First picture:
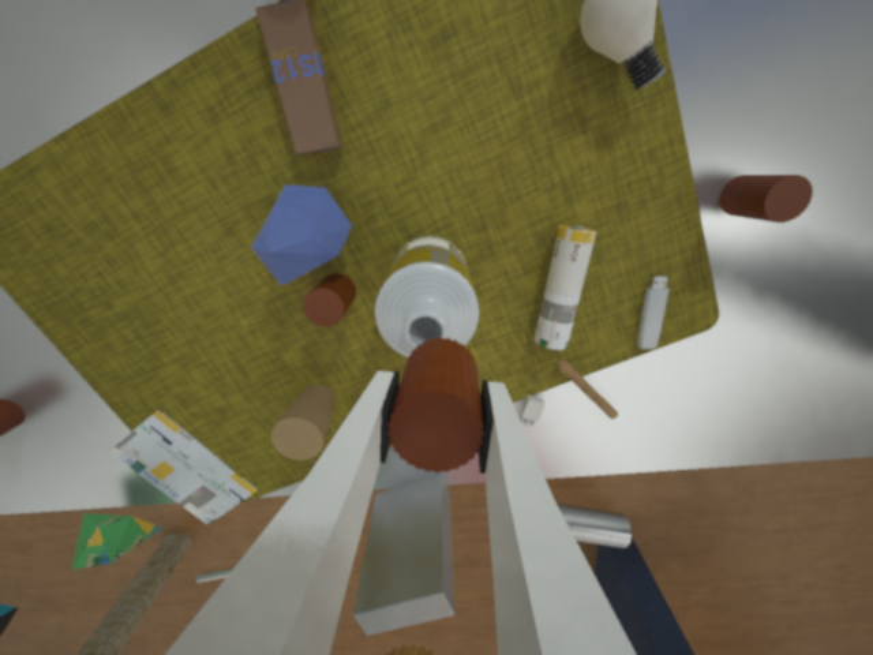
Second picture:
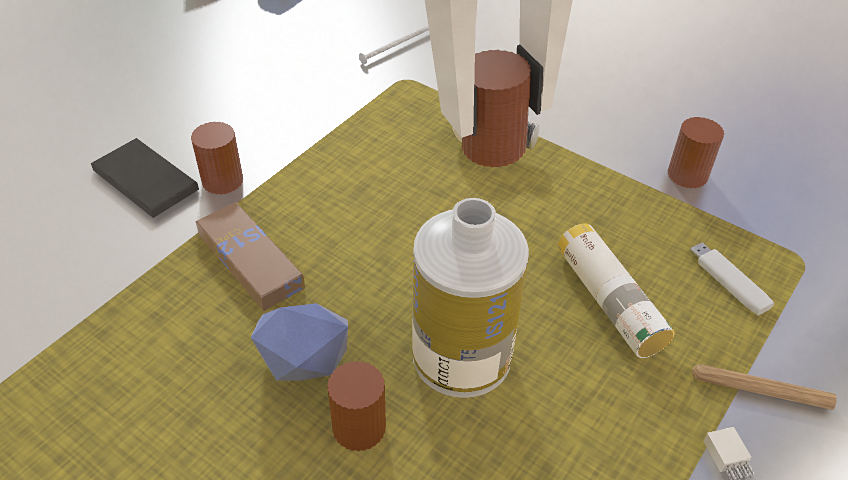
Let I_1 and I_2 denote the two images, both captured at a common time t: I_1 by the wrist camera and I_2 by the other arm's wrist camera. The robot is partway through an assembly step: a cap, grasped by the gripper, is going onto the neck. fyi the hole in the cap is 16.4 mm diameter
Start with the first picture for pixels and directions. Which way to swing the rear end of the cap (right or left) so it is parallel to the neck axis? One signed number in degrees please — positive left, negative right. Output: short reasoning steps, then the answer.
Leading end at (441, 370)
20 mm back along its center line: (437, 409)
If it were straight, that would be at (442, 411)
The difference has a component of 4.4 px left
At about 4.2 px/mm, that's 4.4 / 4.2 = 1.0 mm
Its rear end leans asin(1.0 / 20) = 3° that way, so its leading end points right
Final answer: -3

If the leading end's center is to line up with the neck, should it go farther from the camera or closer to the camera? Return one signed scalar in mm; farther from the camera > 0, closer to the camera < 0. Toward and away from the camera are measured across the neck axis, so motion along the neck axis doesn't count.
0.0

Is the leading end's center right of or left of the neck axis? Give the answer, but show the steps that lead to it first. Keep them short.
Leading end at (441, 370), neck at (425, 332)
Gap along the axis ≈ 27.3 mm
Pushed straight on, it lands at (440, 332)
Its miss has a component of 15.2 px right
Scale that way ≈ 2.82 px/mm
Offset = 15.2 / 2.82 = 5.4 mm
Final answer: Right

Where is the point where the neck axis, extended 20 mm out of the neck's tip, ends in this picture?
(423, 358)

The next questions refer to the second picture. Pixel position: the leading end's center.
(494, 146)

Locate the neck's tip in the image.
(474, 212)

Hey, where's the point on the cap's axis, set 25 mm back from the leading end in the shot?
(495, 81)

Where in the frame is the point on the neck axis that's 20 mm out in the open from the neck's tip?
(478, 168)

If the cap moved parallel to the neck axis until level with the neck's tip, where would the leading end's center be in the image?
(487, 207)
